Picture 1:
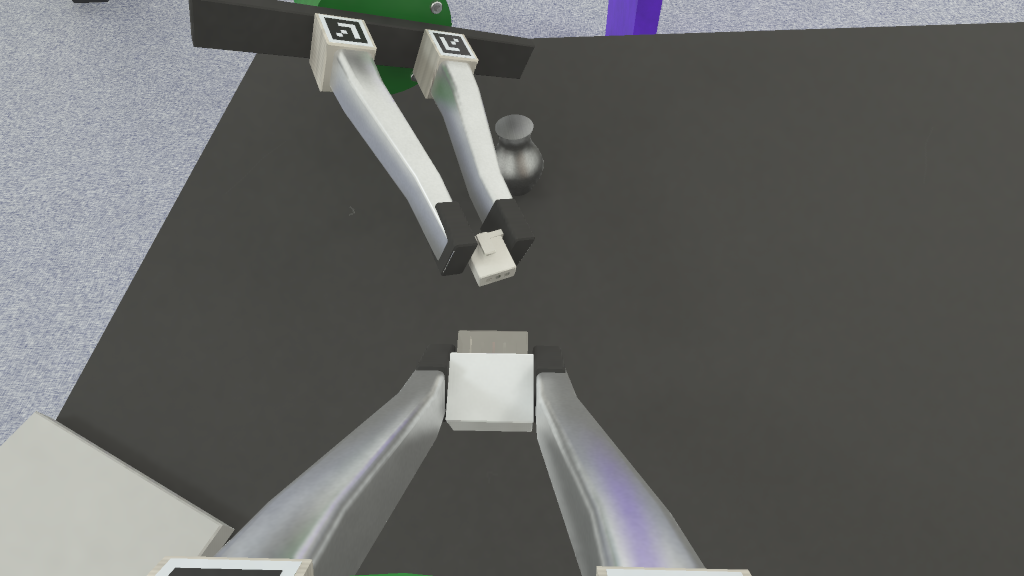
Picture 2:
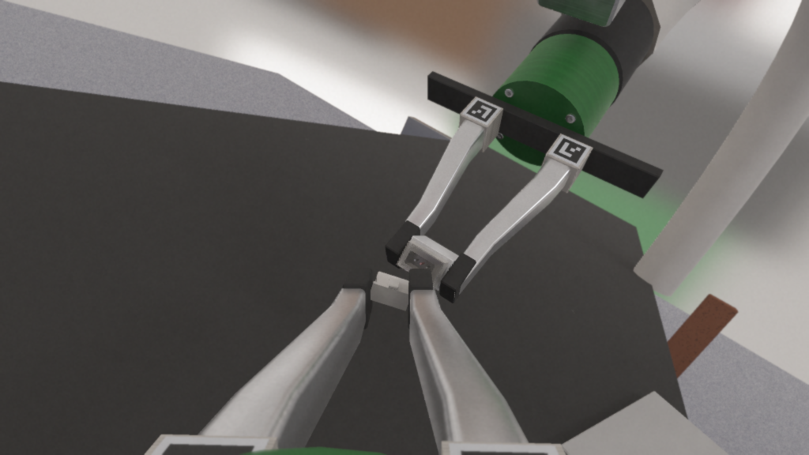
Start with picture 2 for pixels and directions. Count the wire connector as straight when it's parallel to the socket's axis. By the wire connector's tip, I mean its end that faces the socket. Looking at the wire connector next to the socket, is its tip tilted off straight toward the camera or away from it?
Its tip is tilted off away from the camera.

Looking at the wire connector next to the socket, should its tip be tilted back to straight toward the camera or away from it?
Its tip should be tilted back toward the camera.

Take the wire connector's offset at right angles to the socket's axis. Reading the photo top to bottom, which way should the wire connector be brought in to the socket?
Toward the top

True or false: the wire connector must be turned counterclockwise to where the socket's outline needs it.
False

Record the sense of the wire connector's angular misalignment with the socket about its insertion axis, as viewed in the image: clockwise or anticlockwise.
anticlockwise

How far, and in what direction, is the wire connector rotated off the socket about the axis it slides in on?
8 degrees counterclockwise

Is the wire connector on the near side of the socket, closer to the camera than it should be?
No

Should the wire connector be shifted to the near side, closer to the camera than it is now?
Yes

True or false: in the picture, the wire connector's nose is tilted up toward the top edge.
True

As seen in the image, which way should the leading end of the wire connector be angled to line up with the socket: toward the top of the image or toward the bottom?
bottom

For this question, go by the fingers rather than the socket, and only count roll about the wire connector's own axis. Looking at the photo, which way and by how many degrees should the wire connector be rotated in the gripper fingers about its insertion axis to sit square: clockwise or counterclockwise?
counterclockwise, 18°

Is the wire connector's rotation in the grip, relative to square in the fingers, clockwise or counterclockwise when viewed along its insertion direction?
Clockwise

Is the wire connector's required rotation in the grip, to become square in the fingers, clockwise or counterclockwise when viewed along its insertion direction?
Counterclockwise
